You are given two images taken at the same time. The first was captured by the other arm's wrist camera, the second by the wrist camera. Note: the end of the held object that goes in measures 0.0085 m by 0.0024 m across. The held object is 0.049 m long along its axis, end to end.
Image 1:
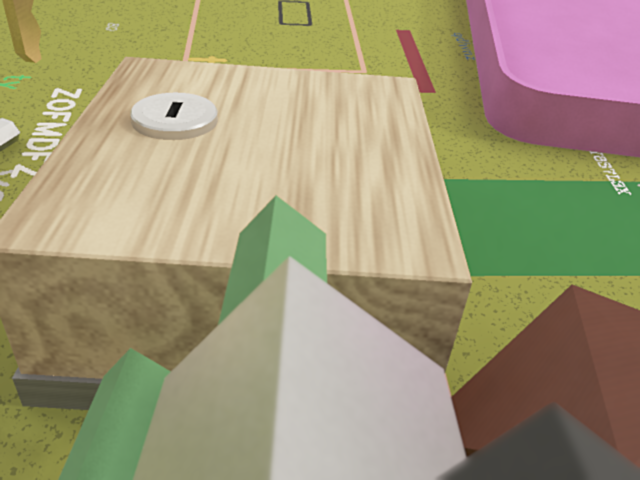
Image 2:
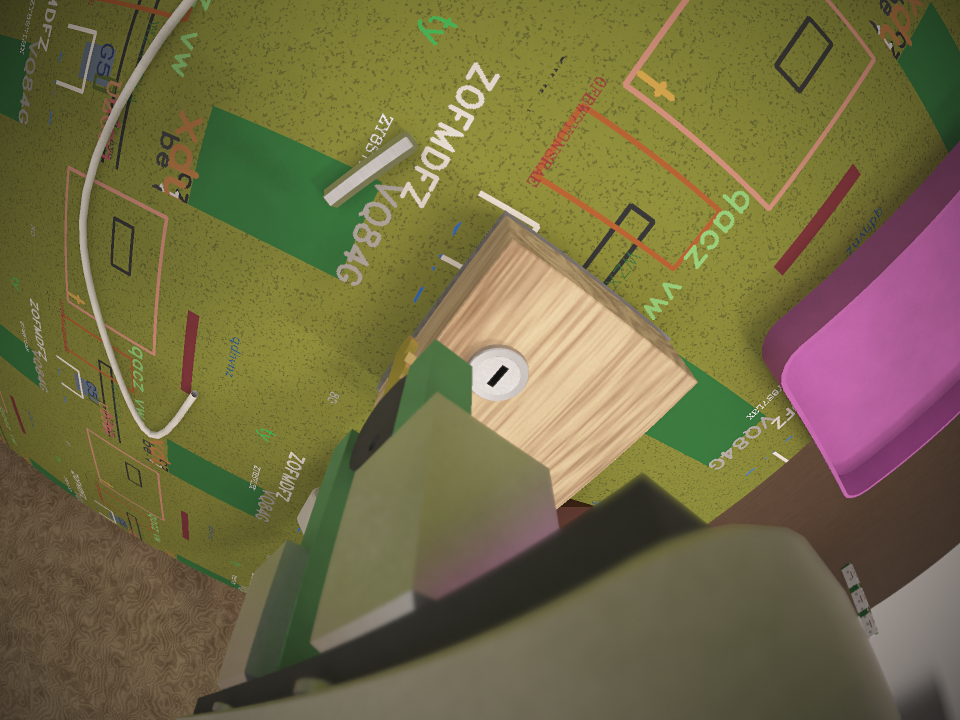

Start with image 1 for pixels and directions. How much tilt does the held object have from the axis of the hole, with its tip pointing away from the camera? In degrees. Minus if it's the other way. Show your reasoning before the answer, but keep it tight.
Tip at (33, 60)
10 mm back along its center line: (23, 15)
If it were straight, that would be at (23, 15)
The difference has a component of 0.0 px away from the camera
At about 1.47 px/mm, that's 0.0 / 1.47 = 0.0 mm
Its back end leans asin(0.0 / 10) = 0° that way
=> 0
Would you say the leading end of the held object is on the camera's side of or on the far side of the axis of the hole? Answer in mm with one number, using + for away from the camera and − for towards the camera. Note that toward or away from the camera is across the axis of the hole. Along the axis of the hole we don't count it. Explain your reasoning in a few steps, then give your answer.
Image 1: tip at (33, 60), hole at (174, 109)
Image 2: tip at (410, 340), hole at (497, 376)
Let g be the gap along the axis, d the offset away from image 1's camera, and s the offset to the right in image 1
s ≈ -28.9 mm
In image 1 it looks 11.9 mm out along the axis: 0.9 g + 0.43 d + 0.05 s = 11.9
In image 2 it looks -11.5 mm out along the axis: 0.55 g - 0.79 d + 0.27 s = -11.5
Solving: g = 9.4 mm, d = 11.3 mm
=> 11.3
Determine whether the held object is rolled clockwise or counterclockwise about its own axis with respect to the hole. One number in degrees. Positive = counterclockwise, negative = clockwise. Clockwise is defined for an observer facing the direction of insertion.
-6
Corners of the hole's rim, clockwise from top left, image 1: (172, 101), (183, 102), (176, 118), (164, 117)
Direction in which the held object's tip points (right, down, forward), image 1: [-0.07, 0.79, 0.61]
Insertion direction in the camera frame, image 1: [-0.07, 0.79, 0.61]
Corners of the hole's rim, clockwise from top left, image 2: (502, 364), (509, 368), (492, 387), (486, 383)
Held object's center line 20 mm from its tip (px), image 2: (399, 379)
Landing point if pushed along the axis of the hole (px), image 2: (414, 325)
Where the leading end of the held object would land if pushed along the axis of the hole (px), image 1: (42, 99)
